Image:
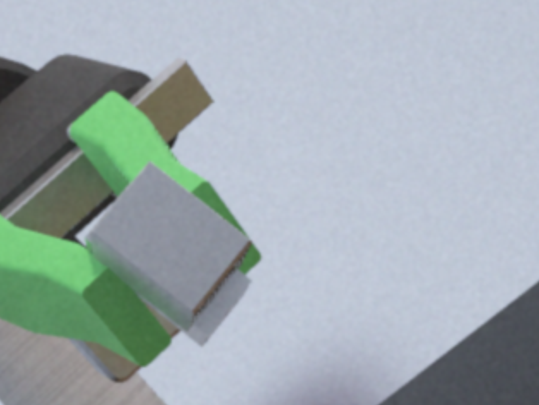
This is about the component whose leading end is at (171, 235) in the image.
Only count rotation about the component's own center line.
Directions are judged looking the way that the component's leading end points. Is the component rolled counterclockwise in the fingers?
no
